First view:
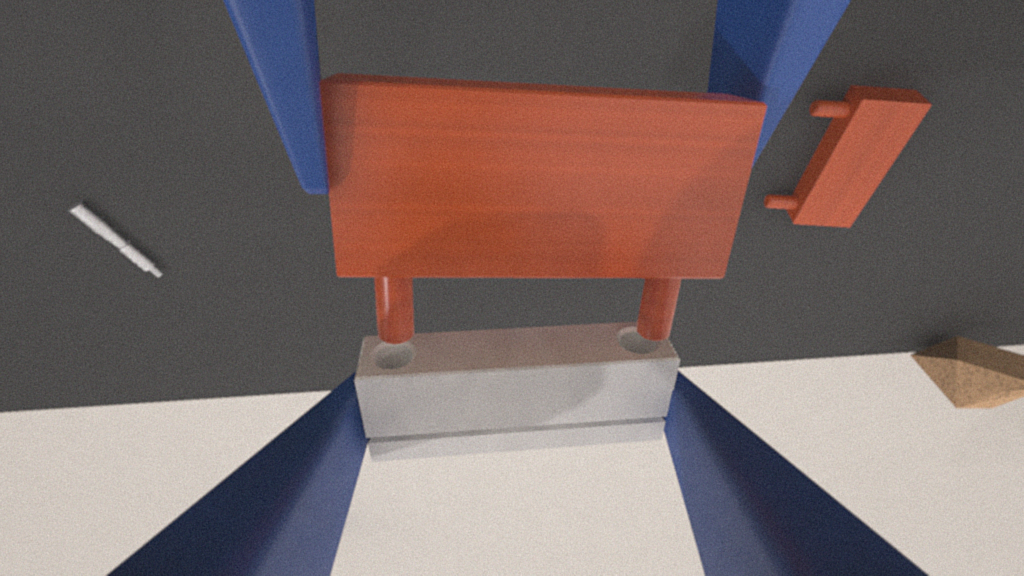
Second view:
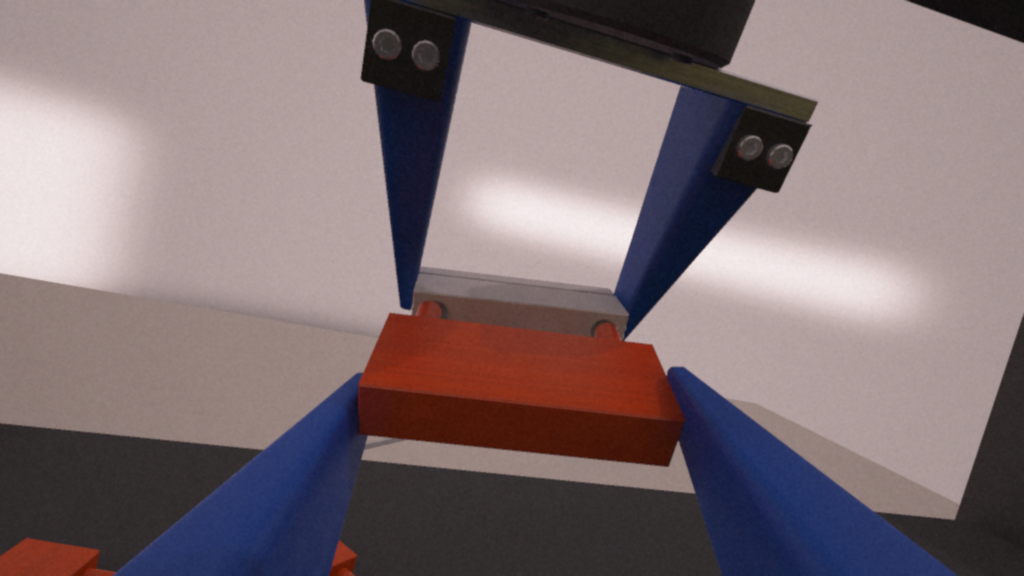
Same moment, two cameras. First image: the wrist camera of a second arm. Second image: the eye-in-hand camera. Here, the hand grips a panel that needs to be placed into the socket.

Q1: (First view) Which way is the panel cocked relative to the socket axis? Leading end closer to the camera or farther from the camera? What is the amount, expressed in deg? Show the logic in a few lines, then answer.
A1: Leading end at [528, 335]
30 mm back along its center line: [541, 172]
If it were straight, that would be at [532, 180]
The difference has a component of 9.1 px farther from the camera
At about 2.35 px/mm, that's 9.1 / 2.35 = 3.9 mm
Its rear end leans asin(3.9 / 30) = 7° that way, so its leading end points closer to the camera
Answer: Closer, 7°
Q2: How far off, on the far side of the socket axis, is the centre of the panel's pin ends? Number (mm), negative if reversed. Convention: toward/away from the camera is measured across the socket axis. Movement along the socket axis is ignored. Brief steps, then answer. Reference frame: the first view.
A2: The first view: leading end at [528, 335], socket at [518, 346]
The second view: leading end at [518, 320], socket at [520, 324]
Let g be the gap along the axis, d the offset away from the first view's camera, and s the offset to the right in the first view
s ≈ 1.8 mm
In the first view it looks 2.1 mm out along the axis: 0.78 g + 0.63 d - 0.01 s = 2.1
In the second view it looks -1.0 mm out along the axis: 0.41 g + 0.81 d - 0.43 s = -1.0
Solving: g = 5.0 mm, d = -2.8 mm
Answer: -2.8
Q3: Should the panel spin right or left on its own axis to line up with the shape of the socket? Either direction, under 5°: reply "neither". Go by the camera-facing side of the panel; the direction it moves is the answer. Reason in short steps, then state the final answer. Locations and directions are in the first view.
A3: Across its leading end, its midline runs from [378, 337] to [667, 333]
Matched to the socket, that would run from [379, 336] to [667, 334]
So it's rolled about 1° right
Answer: neither
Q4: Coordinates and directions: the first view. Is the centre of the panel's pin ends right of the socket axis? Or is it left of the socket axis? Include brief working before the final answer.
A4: Leading end at [528, 335], socket at [518, 346]
Gap along the axis ≈ 4.9 mm
Pushed straight in, it lands at [527, 356]
Its miss has a component of 9.6 px right
Scale that way ≈ 5.23 px/mm
Offset = 9.6 / 5.23 = 1.8 mm
Answer: Right
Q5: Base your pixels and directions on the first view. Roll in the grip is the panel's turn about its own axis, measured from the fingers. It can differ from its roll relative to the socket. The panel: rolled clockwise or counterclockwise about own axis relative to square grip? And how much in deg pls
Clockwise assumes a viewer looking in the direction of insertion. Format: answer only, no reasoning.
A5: Clockwise, 9°
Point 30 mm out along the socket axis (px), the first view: [520, 202]
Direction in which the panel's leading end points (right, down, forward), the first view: [-0.06, 0.90, 0.44]
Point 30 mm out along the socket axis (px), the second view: [533, 377]
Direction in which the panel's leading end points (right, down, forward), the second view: [-0.01, -0.44, 0.90]
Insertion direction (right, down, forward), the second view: [-0.09, -0.34, 0.94]
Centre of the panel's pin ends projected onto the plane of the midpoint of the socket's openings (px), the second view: [517, 313]
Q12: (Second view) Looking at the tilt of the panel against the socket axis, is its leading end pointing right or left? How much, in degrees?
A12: Right, 6°
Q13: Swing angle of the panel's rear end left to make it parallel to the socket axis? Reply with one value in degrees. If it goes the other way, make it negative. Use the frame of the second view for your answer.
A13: -6
